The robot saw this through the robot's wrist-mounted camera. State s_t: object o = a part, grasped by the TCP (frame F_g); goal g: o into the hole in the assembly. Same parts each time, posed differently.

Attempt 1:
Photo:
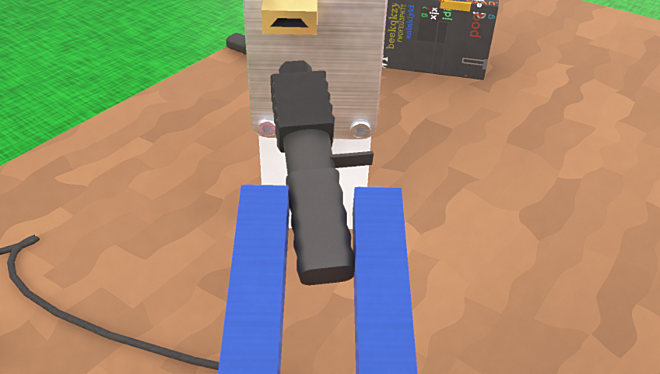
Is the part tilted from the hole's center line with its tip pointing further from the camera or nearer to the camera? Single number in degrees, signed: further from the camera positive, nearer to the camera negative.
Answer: -14
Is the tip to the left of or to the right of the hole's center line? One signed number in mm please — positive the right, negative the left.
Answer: 2.6
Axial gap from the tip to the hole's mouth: 15.2 mm

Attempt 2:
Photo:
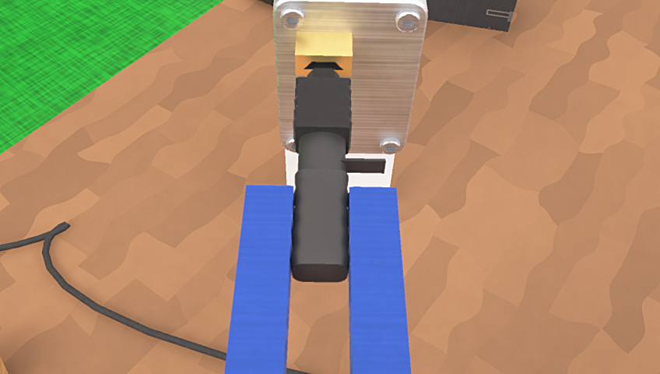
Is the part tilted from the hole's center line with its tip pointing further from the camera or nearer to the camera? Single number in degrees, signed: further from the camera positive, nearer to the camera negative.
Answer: 0
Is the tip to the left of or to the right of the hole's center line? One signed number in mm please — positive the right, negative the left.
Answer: 0.0
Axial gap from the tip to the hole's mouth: 1.8 mm

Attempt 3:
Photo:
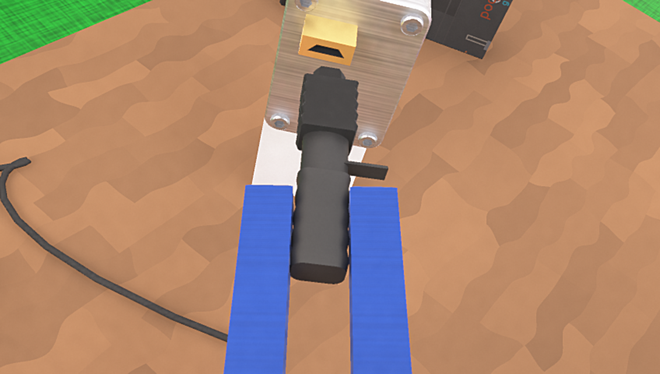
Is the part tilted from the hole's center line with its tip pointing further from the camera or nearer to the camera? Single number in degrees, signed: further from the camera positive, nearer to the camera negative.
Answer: -1
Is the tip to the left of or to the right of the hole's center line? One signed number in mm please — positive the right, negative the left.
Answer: 1.6
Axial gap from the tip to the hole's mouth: 11.8 mm

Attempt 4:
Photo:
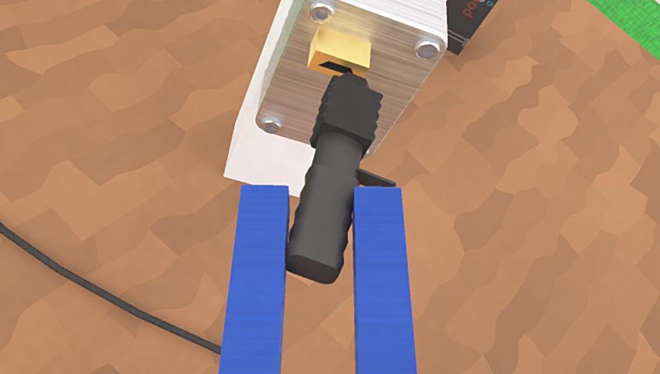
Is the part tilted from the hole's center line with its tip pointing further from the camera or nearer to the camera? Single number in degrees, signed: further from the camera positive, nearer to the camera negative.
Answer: 5
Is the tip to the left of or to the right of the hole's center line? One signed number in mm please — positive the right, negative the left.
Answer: 5.2
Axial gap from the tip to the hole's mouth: 1.6 mm

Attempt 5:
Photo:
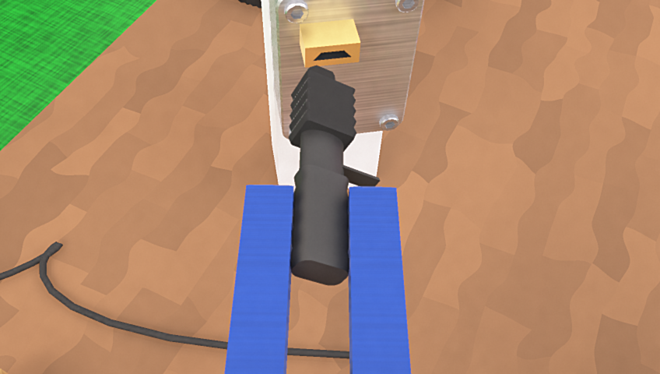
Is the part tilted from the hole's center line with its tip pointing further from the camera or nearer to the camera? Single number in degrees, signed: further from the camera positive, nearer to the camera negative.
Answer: 5
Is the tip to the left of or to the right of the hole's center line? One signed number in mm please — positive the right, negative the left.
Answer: -3.4
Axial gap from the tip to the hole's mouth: 5.5 mm

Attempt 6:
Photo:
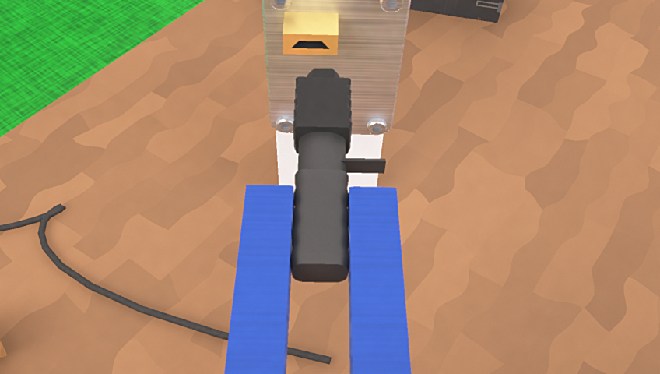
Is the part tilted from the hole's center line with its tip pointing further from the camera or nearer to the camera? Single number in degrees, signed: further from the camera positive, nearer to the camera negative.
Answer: 0
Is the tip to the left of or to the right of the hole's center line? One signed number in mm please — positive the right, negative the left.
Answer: 3.8
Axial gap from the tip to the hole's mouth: 10.9 mm

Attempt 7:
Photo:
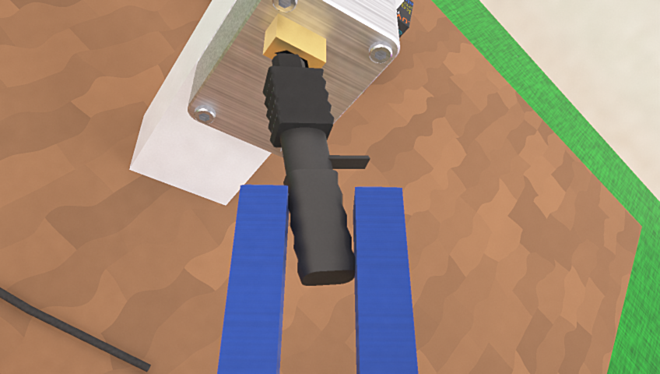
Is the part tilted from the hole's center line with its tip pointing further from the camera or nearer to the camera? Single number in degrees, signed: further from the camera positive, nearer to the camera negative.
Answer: -7
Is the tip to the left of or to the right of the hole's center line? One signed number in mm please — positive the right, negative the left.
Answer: -1.7
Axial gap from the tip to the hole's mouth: 1.7 mm

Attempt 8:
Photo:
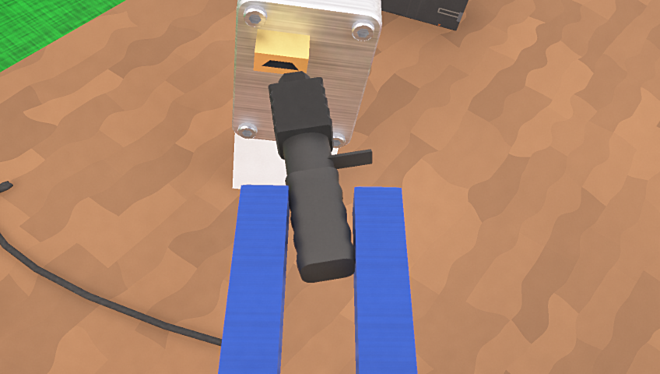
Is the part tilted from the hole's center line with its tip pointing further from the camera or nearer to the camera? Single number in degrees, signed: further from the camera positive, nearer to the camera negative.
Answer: 5
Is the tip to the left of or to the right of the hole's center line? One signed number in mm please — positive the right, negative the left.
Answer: 3.7
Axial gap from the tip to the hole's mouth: 10.0 mm
